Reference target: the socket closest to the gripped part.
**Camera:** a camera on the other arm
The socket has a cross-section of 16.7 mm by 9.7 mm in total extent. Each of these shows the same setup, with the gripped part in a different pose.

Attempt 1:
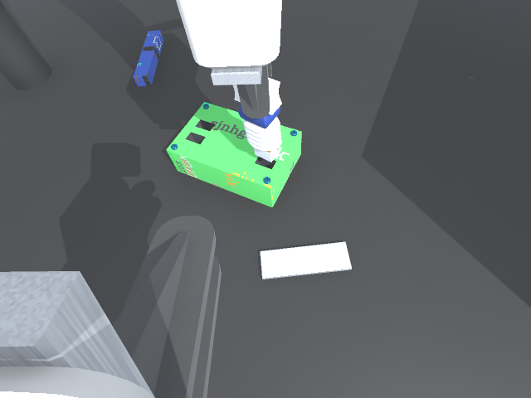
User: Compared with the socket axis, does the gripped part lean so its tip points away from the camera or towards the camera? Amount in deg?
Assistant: 0°

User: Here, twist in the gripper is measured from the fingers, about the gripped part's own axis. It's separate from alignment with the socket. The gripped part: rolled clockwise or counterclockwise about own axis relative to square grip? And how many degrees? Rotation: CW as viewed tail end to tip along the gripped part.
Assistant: clockwise, 31°

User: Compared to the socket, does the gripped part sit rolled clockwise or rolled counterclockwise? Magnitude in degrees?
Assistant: clockwise, 8°
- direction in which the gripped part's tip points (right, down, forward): [0.11, 0.51, 0.85]

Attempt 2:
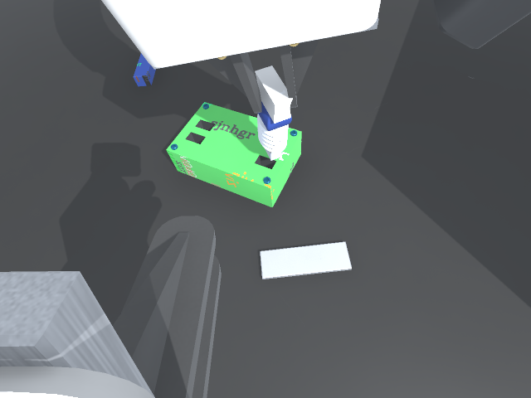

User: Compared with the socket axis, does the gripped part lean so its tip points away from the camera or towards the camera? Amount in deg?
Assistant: away, 5°

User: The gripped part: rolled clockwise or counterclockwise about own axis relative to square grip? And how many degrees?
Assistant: counterclockwise, 22°

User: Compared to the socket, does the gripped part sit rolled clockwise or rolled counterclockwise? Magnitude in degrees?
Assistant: clockwise, 40°
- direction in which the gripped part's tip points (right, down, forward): [0.01, 0.43, 0.90]

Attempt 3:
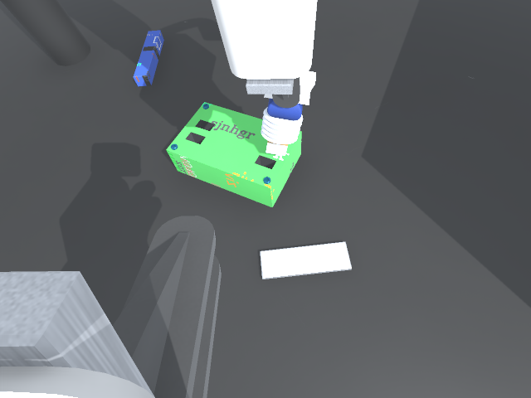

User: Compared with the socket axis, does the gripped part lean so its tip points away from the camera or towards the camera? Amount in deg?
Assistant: towards, 1°

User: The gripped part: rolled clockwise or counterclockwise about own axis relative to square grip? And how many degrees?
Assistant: clockwise, 2°

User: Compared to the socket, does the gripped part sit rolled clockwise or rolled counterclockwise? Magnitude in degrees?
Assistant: counterclockwise, 18°
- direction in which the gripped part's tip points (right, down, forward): [-0.11, 0.53, 0.84]

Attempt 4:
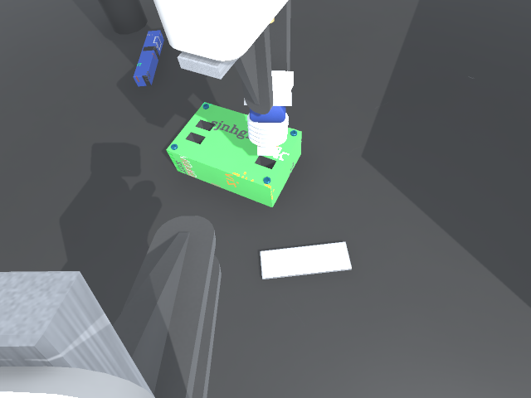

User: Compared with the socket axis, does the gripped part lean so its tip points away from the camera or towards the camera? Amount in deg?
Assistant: away, 3°

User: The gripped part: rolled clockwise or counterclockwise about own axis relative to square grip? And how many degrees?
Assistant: counterclockwise, 25°

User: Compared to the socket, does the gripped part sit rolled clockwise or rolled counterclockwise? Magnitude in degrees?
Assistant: counterclockwise, 24°
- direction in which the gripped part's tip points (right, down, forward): [0.00, 0.47, 0.88]

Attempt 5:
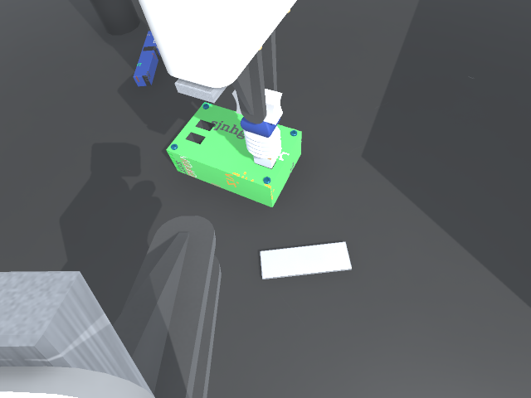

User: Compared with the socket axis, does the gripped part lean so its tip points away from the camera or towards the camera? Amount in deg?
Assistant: 0°

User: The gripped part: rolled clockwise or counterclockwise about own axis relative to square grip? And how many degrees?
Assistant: 0°

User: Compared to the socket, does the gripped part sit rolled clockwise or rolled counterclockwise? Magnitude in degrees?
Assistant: 0°
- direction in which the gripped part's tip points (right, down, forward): [0.08, 0.51, 0.86]

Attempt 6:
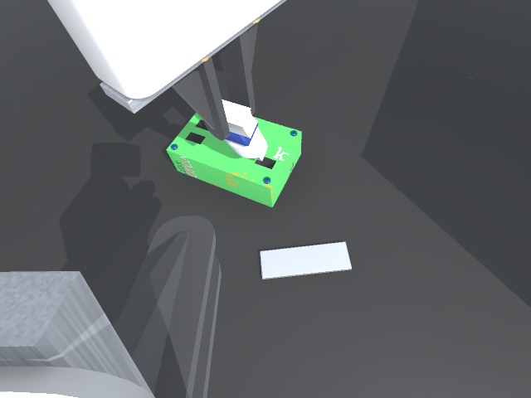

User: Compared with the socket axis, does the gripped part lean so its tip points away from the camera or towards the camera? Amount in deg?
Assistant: away, 17°

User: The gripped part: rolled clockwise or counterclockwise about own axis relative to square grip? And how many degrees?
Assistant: counterclockwise, 14°

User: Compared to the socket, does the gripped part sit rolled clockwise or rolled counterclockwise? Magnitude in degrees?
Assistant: clockwise, 1°
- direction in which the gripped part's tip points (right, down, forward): [0.23, 0.21, 0.95]

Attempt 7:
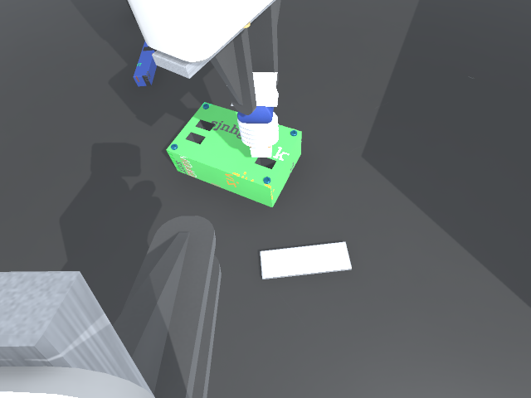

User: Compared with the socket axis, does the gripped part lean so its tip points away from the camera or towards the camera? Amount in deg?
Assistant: 0°

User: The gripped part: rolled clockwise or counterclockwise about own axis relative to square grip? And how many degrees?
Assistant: counterclockwise, 28°

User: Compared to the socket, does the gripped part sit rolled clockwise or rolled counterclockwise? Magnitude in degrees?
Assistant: counterclockwise, 21°
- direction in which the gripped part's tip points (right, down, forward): [0.08, 0.51, 0.86]
